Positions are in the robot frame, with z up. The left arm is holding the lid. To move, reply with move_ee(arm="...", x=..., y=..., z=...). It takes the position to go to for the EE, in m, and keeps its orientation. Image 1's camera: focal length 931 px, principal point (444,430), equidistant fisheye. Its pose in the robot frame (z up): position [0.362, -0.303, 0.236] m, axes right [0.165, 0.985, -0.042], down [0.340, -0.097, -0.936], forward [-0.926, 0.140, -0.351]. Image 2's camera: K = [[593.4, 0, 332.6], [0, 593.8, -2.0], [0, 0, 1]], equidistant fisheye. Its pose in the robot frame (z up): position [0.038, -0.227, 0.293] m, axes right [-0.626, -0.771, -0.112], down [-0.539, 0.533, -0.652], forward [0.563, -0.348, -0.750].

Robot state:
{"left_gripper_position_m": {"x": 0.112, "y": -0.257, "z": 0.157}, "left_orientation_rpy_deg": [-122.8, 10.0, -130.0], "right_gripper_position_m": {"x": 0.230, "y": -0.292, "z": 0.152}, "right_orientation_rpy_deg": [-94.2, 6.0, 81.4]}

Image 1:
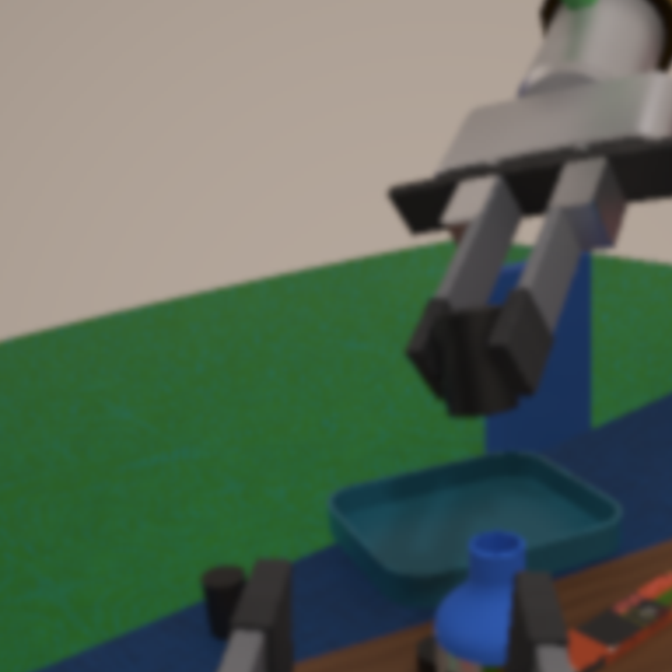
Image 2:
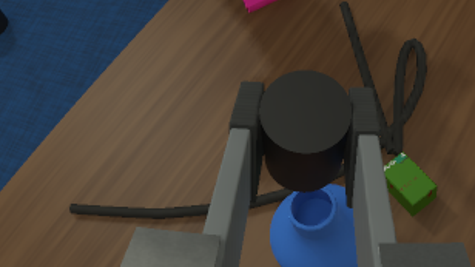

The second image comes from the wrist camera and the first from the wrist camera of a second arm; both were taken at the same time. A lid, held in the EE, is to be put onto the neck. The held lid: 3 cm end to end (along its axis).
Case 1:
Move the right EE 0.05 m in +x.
move_ee(arm="right", x=0.280, y=-0.292, z=0.152)
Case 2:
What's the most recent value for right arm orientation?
[-94.2, 6.0, 81.4]
